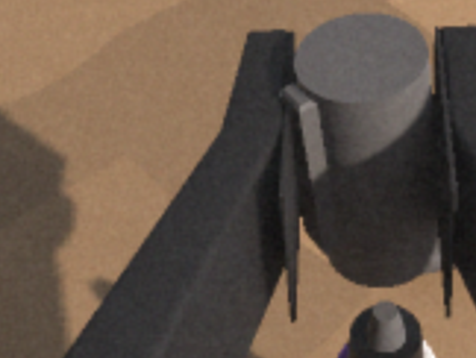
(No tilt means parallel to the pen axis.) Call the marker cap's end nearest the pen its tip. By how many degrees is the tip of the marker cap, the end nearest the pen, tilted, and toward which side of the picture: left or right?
4° to the right
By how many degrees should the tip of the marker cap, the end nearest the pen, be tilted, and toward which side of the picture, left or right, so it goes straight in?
4° to the left
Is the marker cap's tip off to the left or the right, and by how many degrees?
The right, 4°
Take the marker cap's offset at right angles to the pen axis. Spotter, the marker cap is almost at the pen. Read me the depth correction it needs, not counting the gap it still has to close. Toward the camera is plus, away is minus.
+3.6 mm
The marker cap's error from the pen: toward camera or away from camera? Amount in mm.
Away from camera, 3.6 mm.
